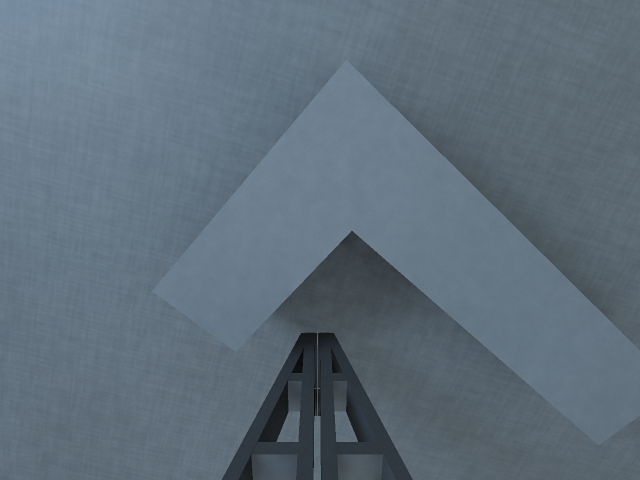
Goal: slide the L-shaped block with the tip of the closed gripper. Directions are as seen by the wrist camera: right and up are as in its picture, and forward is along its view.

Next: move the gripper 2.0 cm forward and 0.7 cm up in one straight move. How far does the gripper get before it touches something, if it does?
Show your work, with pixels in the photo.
Path of the gripper's tip: (317, 344) to (317, 313)
Height above the table: 0.7 cm to -1.4 cm
After 0.7 cm, a finger hits the table at (316, 321).
Answer: About 0.7 cm
